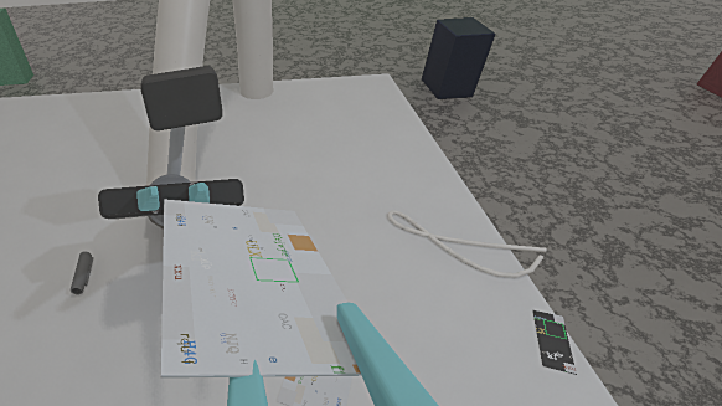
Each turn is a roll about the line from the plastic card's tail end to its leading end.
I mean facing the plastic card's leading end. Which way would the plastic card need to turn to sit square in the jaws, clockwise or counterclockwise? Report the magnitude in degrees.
clockwise, 15.5°
